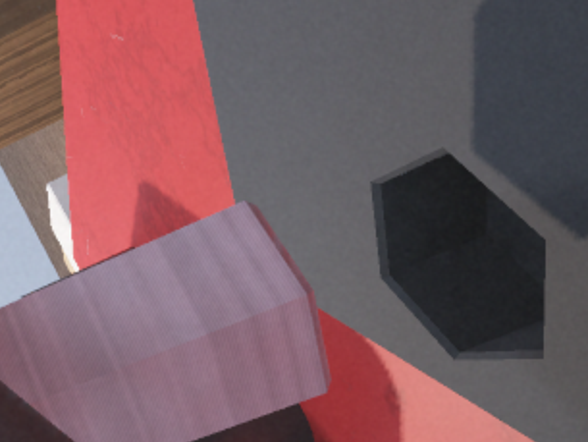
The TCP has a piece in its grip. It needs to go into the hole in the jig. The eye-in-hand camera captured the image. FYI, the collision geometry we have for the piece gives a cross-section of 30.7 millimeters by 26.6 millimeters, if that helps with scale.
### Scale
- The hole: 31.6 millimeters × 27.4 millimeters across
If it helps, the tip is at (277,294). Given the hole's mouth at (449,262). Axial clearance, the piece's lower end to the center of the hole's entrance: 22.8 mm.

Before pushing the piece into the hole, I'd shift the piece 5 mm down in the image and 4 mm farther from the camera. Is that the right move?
Not yet. Tilt the piece's back end 6.2° closer to the camera, pivoting on its tip. Then make that move, and guide it straight in.
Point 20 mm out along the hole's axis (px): (303,323)
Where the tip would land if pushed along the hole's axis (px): (447,221)
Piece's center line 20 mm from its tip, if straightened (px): (137,353)
